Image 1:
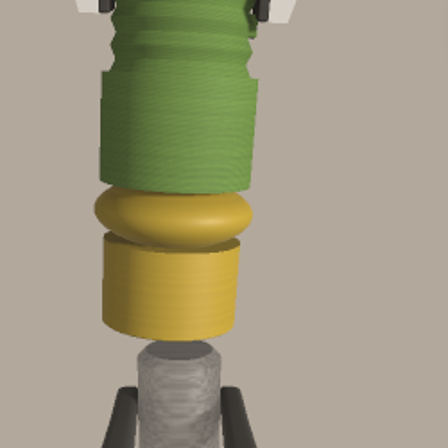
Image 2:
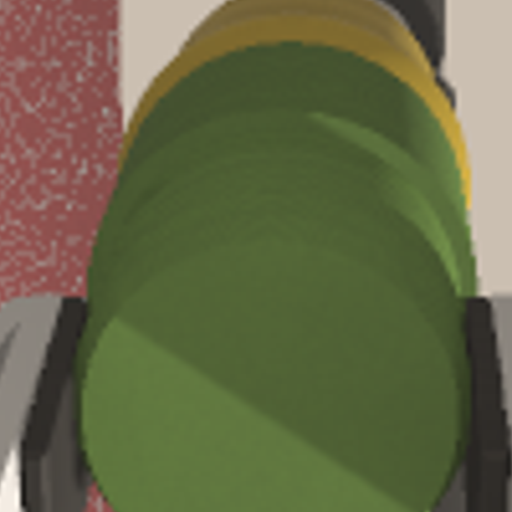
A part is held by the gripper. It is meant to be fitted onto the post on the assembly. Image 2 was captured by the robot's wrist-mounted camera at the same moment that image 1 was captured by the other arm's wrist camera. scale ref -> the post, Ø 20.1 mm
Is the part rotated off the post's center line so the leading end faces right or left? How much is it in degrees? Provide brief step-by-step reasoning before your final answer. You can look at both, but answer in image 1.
Leading end at [168, 319]
50 mm back along its center line: [178, 105]
If it were straight, that would be at [167, 104]
The difference has a component of 11.6 px right
At about 4.51 px/mm, that's 11.6 / 4.51 = 2.6 mm
Its tail end leans asin(2.6 / 50) = 3° that way, so its leading end points left
Answer: 3 deg left

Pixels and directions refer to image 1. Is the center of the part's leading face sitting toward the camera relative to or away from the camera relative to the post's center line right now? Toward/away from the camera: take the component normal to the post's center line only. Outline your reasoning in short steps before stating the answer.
Image 1: leading end at [168, 319], post at [179, 348]
Image 2: leading end at [301, 113], post at [328, 134]
Let g be the gap along the axis, d the offset away from image 1's camera, and s the offset to the right in image 1
s ≈ -2.7 mm
In image 1 it looks 6.9 mm out along the axis: 0.94 g + 0.34 d = 6.9
In image 2 it looks -1.7 mm out along the axis: 0.3 g - 0.93 d - 0.21 s = -1.7
Solving: g = 5.8 mm, d = 4.3 mm
Answer: away

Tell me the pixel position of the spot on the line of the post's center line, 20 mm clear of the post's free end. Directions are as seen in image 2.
[315, 188]

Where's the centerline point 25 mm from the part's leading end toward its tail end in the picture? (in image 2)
[294, 182]

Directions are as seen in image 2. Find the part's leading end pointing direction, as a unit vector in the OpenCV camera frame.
[0.00, -0.25, 0.97]

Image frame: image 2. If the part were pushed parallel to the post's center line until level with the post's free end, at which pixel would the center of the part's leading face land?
[305, 99]

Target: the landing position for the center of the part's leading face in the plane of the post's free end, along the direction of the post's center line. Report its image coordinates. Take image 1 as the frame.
[168, 342]

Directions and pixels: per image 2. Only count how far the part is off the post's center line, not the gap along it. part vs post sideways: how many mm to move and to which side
3.7 mm, right

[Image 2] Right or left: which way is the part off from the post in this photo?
It's off to the left.

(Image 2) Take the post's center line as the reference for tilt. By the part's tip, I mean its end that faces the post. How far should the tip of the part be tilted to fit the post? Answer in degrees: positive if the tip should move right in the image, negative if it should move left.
+3°

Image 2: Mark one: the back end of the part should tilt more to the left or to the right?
left
